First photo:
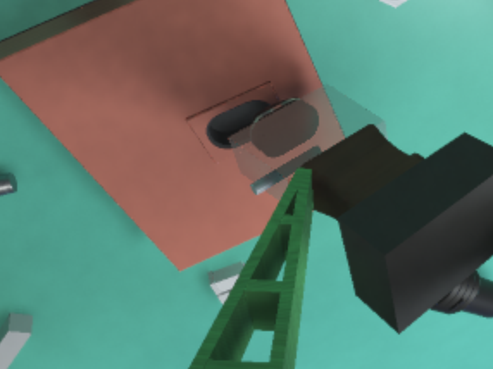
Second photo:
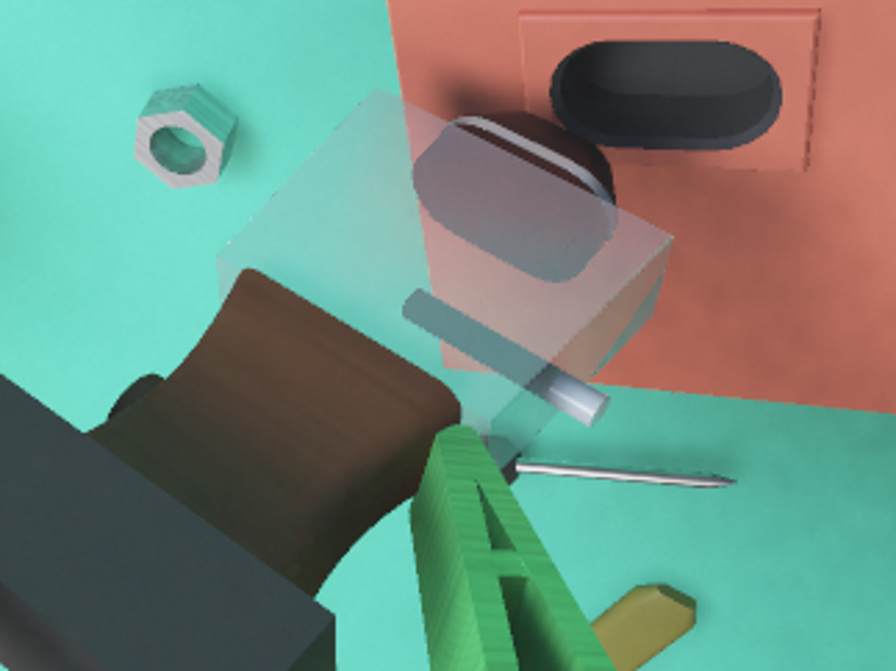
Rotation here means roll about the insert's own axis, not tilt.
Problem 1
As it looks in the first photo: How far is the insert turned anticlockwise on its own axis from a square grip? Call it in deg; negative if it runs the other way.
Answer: 13
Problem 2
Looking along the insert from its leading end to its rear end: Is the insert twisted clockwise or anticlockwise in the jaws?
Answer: Clockwise
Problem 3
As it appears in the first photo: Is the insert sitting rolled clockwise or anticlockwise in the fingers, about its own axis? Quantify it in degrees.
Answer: Anticlockwise, 13 degrees
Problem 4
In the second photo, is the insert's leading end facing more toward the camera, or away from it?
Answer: Away
